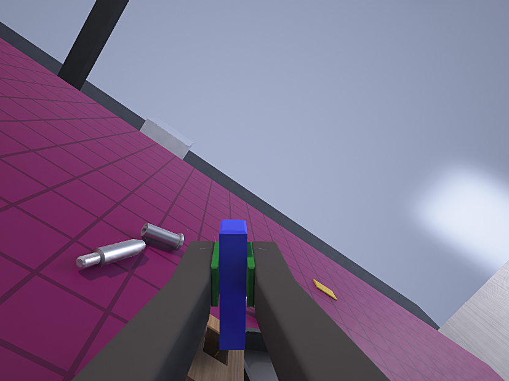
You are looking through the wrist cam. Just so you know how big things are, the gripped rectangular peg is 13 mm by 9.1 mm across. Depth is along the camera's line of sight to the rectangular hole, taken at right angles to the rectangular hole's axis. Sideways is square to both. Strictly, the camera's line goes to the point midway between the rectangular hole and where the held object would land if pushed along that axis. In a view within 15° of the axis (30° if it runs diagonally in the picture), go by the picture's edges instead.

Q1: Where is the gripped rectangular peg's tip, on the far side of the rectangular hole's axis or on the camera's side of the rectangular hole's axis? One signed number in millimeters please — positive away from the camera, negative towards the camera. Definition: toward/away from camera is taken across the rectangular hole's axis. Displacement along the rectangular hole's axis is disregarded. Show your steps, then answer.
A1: Tip at [232, 339], rectangular hole at [216, 344]
Gap along the axis ≈ 3.8 mm
Pushed straight in, it lands at [226, 346]
Its miss has a component of 5.4 px away from the camera
Scale that way ≈ 1.55 px/mm
Offset = 5.4 / 1.55 = 3.5 mm
Answer: 3.5

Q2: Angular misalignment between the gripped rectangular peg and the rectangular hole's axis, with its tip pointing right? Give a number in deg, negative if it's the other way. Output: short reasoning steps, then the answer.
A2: Tip at [232, 339]
30 mm back along its center line: [232, 267]
If it were straight, that would be at [280, 281]
The difference has a component of 44.5 px left
At about 2.86 px/mm, that's 44.5 / 2.86 = 15.6 mm
Its tail end leans asin(15.6 / 30) = 31° that way, so its tip points right
Answer: 31

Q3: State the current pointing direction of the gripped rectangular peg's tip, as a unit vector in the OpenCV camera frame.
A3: [-0.01, 0.97, 0.24]

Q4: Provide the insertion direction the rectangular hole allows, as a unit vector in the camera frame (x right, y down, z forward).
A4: [-0.57, 0.79, 0.20]

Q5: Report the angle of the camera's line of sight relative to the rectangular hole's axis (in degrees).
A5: 56

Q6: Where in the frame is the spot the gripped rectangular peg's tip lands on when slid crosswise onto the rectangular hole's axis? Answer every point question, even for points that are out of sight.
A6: [222, 336]
